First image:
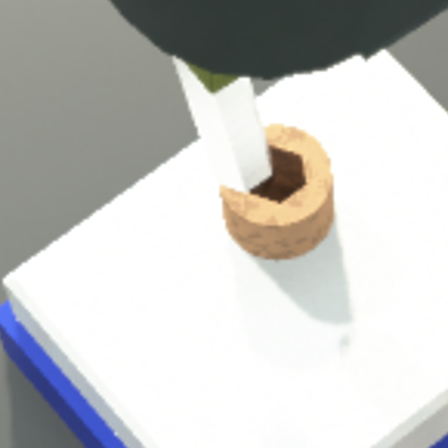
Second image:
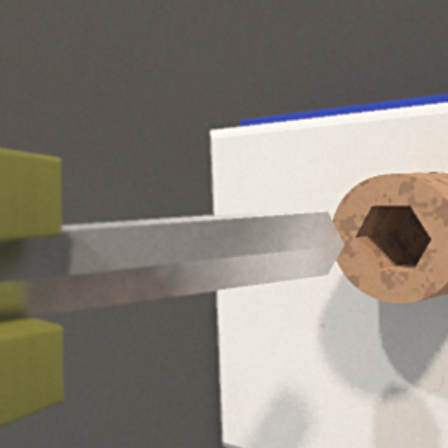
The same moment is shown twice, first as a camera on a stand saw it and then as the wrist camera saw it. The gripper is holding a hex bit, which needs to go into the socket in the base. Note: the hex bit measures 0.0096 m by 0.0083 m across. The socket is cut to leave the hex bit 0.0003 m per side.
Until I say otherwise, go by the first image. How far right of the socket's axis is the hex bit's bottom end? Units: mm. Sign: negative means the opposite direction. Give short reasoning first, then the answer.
Leading end at (242, 165), socket at (275, 174)
Gap along the axis ≈ 9.1 mm
Pushed straight in, it lands at (246, 194)
Its miss has a component of 30.9 px left
Scale that way ≈ 6.64 px/mm
Offset = 30.9 / 6.64 = 4.7 mm
Answer: -4.7

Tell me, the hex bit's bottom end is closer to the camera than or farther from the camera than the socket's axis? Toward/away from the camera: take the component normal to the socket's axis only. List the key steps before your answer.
The first image: leading end at (242, 165), socket at (275, 174)
The second image: leading end at (314, 241), socket at (391, 238)
Let g be the gap along the axis, d the offset away from the first image's camera, and s the offset to the right in the first image
s ≈ -4.7 mm
In the first image it looks 1.8 mm out along the axis: 0.48 g + 0.88 d + 0.01 s = 1.8
In the second image it looks 9.0 mm out along the axis: 0.46 g - 0.59 d - 0.66 s = 9.0
Solving: g = 9.1 mm, d = -2.9 mm
Answer: closer

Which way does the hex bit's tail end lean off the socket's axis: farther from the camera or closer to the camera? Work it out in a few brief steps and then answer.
If it were straight, the hex bit would be seen about 29° from end-on
It's seen about 26° from end-on
Its tail end leans 29 - 26 = 3° closer to the camera, so its leading end points farther from the camera
Answer: closer

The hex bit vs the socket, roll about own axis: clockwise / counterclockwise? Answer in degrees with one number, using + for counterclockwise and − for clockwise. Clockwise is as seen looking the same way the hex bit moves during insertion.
-3

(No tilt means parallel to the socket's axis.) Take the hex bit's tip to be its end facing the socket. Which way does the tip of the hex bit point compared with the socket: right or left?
Right

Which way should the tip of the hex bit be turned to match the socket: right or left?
Left
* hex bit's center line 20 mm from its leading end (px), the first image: (223, 104)
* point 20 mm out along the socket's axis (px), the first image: (268, 107)
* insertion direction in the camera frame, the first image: [0.01, 0.40, 0.92]
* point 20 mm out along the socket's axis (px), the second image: (305, 249)
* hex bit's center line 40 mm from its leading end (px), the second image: (67, 266)
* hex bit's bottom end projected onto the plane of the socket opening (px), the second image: (352, 237)
